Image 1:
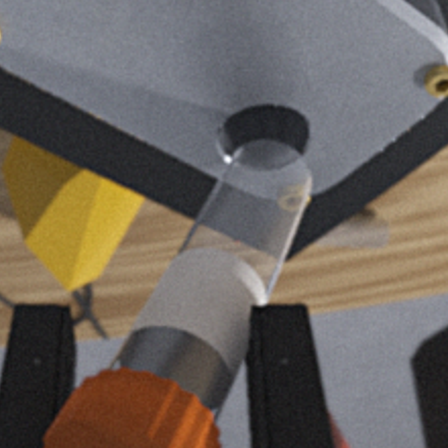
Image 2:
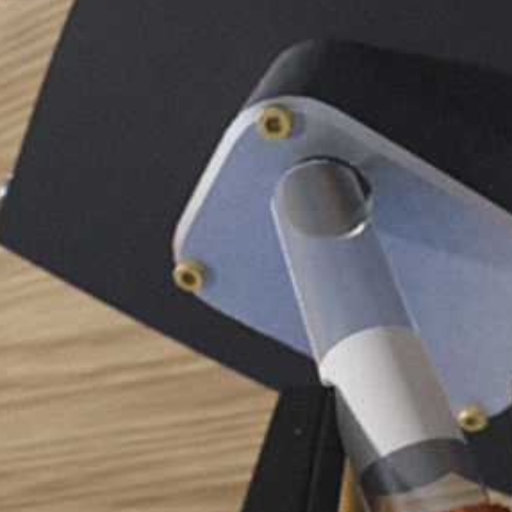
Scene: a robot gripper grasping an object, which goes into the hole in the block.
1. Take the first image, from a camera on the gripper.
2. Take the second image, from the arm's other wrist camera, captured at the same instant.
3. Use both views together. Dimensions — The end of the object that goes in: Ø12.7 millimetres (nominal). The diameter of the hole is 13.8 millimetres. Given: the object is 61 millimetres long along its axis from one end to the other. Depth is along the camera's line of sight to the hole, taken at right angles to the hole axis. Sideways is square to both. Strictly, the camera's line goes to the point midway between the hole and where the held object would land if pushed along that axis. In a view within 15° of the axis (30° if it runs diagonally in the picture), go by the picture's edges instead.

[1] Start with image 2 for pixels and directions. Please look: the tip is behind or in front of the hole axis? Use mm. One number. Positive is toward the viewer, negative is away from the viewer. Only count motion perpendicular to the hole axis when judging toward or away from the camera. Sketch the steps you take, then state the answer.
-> Image 2: tip at (313, 191), hole at (326, 199)
Image 1: tip at (270, 174), hole at (264, 138)
Let g be the gap along the axis, d the offset away from image 2's camera, and s the offset to the right in image 2
s ≈ -2.3 mm
In image 2 it looks -0.5 mm out along the axis: 0.5 g + 0.87 d + 0.02 s = -0.5
In image 1 it looks 5.4 mm out along the axis: 0.73 g - 0.57 d - 0.37 s = 5.4
Solving: g = 4.0 mm, d = -2.8 mm
So: +2.8

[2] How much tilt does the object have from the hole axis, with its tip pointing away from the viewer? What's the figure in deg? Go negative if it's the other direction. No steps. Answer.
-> -9

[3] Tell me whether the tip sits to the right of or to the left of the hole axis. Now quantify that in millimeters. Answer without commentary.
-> 2.3 mm left

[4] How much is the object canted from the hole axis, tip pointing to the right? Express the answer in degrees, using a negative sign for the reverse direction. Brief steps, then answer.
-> Tip at (313, 191)
30 mm back along its center line: (372, 361)
If it were straight, that would be at (270, 319)
The difference has a component of 112.8 px to the right
At about 8.73 px/mm, that's 112.8 / 8.73 = 12.9 mm
Its back end leans asin(12.9 / 30) = 25° that way, so its tip points to the left
So: -25

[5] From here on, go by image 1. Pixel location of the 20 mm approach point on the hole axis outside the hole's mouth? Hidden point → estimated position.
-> (276, 247)

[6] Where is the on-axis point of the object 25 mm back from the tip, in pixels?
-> (225, 269)

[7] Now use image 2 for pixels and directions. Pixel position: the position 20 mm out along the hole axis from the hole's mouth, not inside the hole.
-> (304, 274)

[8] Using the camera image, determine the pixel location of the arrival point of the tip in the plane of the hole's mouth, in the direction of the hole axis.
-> (317, 178)

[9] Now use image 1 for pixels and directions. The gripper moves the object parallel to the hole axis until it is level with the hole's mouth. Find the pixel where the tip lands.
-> (268, 154)

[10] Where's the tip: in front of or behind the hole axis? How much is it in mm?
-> 3.7 mm behind

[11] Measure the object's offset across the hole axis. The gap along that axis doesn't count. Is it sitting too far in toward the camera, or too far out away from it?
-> Too far out away from it
